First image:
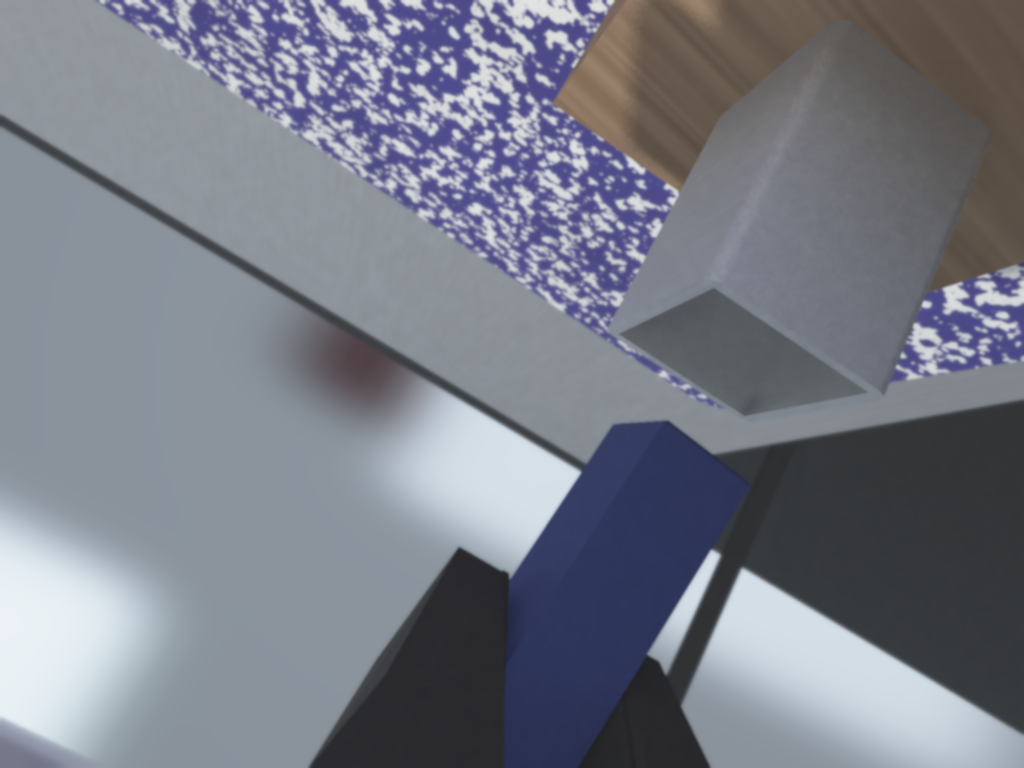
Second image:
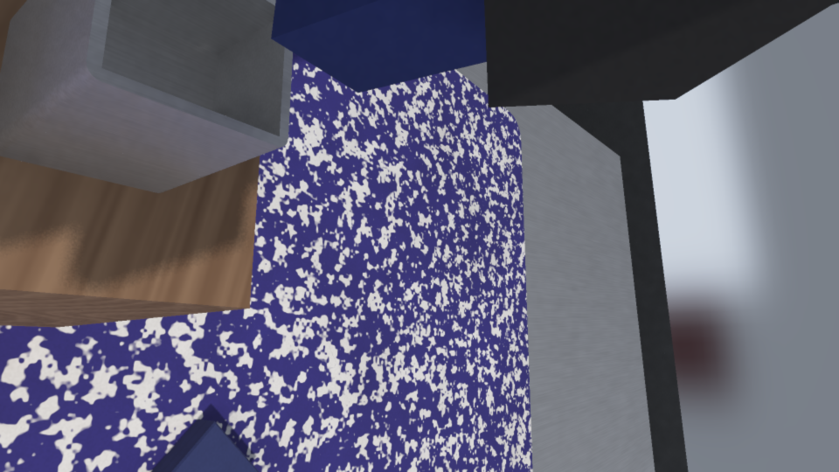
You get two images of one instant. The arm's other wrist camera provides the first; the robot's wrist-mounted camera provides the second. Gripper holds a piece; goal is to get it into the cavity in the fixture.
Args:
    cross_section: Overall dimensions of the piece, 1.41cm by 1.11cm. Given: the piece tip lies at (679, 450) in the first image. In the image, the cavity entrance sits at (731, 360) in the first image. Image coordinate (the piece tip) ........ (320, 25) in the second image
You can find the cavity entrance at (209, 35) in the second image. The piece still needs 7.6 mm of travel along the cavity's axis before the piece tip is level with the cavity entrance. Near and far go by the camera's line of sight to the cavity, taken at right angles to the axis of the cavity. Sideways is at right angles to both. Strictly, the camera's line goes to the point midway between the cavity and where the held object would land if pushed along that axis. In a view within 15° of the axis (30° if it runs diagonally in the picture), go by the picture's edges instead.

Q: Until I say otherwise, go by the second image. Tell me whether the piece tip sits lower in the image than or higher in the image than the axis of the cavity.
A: Lower
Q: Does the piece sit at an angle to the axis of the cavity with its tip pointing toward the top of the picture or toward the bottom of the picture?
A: Up
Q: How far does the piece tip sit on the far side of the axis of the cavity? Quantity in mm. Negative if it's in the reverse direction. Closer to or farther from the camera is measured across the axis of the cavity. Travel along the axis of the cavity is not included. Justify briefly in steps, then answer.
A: The second image: tip at (320, 25), cavity at (209, 35)
The first image: tip at (679, 450), cavity at (731, 360)
Let g be the gap along the axis, d the offset away from the second image's camera, and s the offset downward in the second image
s ≈ 5.0 mm
In the second image it looks 11.1 mm out along the axis: 0.66 g + 0.75 d - 0.04 s = 11.1
In the first image it looks 10.8 mm out along the axis: 0.92 g + 0.36 d + 0.17 s = 10.8
Solving: g = 7.5 mm, d = 8.5 mm
Answer: 8.5
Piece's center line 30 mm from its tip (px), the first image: (520, 697)
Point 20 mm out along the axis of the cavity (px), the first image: (643, 543)
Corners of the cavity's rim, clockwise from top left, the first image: (618, 334), (713, 287), (868, 392), (744, 415)
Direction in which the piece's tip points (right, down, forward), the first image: [0.56, -0.80, 0.19]
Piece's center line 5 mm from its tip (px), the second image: (353, 13)
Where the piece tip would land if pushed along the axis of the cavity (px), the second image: (279, 48)
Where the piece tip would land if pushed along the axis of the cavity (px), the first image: (708, 389)
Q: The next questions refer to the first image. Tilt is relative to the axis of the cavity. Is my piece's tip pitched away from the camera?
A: No.
